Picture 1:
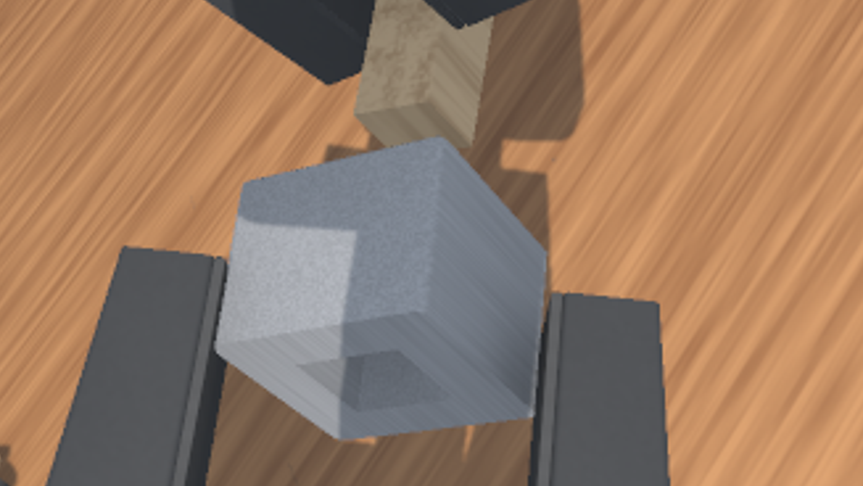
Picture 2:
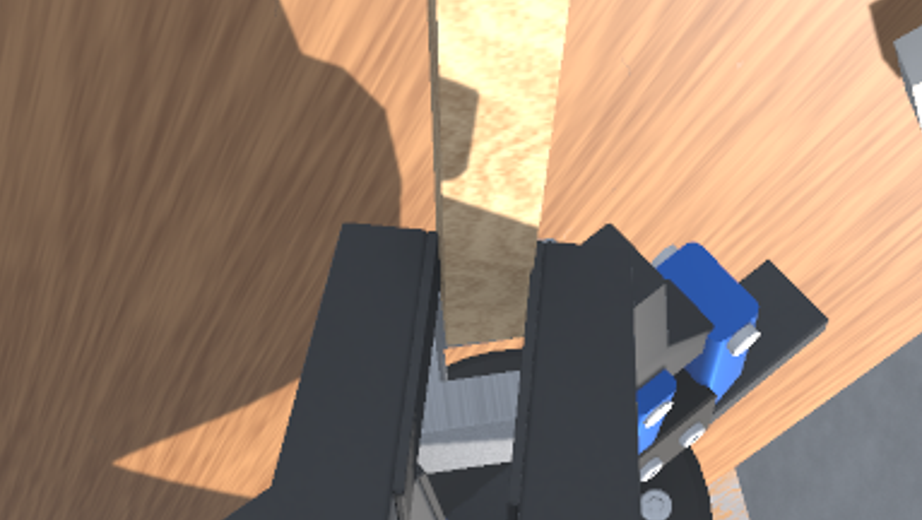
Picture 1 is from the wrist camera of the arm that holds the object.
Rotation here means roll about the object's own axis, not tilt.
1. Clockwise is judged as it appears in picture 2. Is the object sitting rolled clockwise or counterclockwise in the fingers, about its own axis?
Clockwise
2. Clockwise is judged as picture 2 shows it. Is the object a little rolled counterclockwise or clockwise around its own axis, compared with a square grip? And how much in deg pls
Clockwise, 31°
